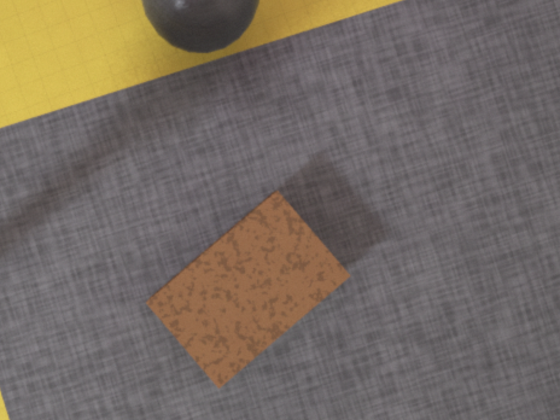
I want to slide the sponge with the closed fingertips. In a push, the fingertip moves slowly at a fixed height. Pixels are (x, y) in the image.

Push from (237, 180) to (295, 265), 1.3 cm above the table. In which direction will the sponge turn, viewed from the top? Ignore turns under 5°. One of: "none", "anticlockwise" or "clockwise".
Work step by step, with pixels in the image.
In the image, it goes mostly down.
The center of mass is at (246, 286).
The push's line passes right of the center of mass.
Pushing down, right of the center of mass, turns it clockwise.
Answer: clockwise
